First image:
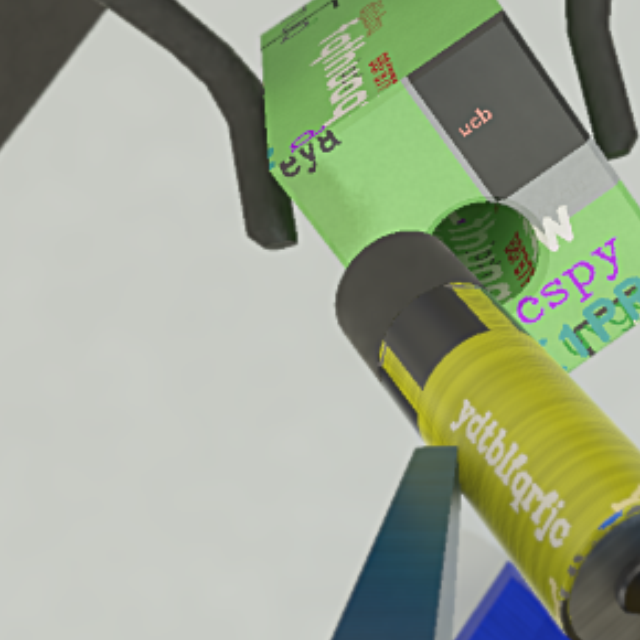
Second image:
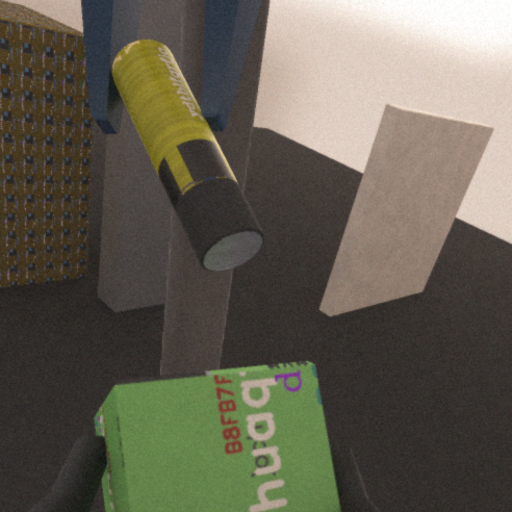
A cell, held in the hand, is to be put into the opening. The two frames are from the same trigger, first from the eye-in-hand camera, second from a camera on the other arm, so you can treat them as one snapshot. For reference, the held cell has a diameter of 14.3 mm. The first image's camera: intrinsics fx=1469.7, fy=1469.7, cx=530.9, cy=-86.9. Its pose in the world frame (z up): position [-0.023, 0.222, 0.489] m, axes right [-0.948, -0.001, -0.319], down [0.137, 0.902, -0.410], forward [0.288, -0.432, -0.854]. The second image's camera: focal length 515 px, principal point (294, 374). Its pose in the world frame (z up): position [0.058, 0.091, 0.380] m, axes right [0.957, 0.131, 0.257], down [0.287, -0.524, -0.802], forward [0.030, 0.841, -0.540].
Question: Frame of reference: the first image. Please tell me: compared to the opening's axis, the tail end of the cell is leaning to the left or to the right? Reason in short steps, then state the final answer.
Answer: Tip at (395, 289)
30 mm back along its center line: (523, 441)
If it were straight, that would be at (431, 436)
The difference has a component of 85.6 px to the right
At about 11.14 px/mm, that's 85.6 / 11.14 = 7.7 mm
Its tail end leans asin(7.7 / 30) = 15° that way, so its tip points to the left
=> Right

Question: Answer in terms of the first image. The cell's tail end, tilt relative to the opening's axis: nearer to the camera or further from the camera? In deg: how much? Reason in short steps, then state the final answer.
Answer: Tip at (395, 289)
30 mm back along its center line: (523, 441)
If it were straight, that would be at (431, 436)
The difference has a component of 44.9 px further from the camera
At about 9.79 px/mm, that's 44.9 / 9.79 = 4.6 mm
Its tail end leans asin(4.6 / 30) = 9° that way, so its tip points nearer to the camera
=> Further, 9°

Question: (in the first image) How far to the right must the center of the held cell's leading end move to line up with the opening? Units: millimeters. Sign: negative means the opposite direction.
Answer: 11.0

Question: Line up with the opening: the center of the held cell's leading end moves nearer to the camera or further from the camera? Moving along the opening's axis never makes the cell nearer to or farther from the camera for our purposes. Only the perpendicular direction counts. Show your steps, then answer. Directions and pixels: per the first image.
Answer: The first image: tip at (395, 289), opening at (483, 259)
The second image: tip at (233, 252), opening at (200, 390)
Let g be the gap along the axis, d the offset away from the first image's camera, and s the offset to the right in the first image
s ≈ -11.0 mm
In the first image it looks -0.8 mm out along the axis: 0.44 g + 0.89 d + 0.06 s = -0.8
In the second image it looks 26.5 mm out along the axis: 0.99 g - 0.12 d = 26.5
Solving: g = 25.2 mm, d = -12.6 mm
=> Further
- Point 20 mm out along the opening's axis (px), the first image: (512, 332)
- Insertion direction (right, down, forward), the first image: [-0.20, -0.20, 0.96]
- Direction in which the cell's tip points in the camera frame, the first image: [-0.47, -0.25, 0.85]
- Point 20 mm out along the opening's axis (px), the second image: (186, 301)
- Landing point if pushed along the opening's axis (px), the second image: (253, 374)
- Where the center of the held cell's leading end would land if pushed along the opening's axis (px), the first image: (373, 200)

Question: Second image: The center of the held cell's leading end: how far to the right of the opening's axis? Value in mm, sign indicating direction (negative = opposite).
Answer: 11.2
